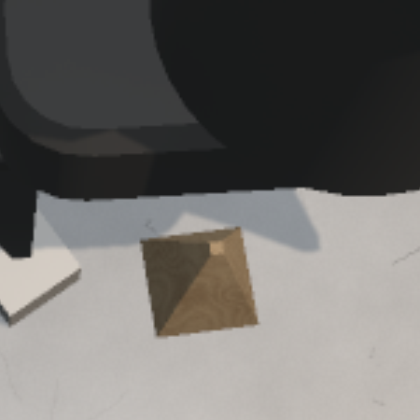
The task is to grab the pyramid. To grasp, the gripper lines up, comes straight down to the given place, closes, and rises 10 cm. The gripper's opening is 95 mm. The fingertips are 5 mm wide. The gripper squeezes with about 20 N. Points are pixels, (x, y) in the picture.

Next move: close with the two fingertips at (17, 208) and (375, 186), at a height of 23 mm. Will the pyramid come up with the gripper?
No.
